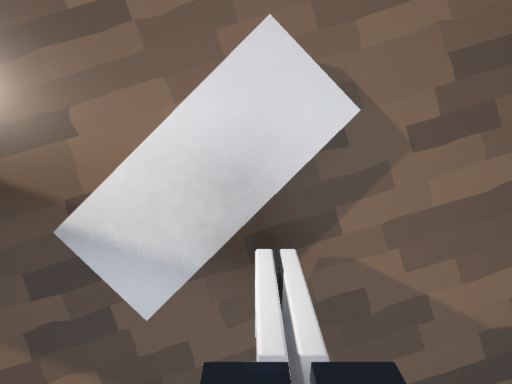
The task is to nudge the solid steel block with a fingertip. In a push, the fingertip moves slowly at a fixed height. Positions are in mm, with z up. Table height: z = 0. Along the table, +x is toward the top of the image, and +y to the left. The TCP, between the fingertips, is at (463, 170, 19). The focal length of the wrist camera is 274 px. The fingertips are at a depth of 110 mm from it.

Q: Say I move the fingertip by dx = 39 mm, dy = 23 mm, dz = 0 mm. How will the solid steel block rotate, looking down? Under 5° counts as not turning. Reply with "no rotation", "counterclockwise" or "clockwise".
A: no rotation

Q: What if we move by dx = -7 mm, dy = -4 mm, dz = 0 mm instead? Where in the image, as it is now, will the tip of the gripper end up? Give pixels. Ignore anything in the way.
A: (283, 289)

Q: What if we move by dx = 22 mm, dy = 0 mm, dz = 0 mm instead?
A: (275, 218)

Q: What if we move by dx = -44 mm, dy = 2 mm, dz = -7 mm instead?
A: (268, 366)

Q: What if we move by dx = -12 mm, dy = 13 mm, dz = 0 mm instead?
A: (242, 302)
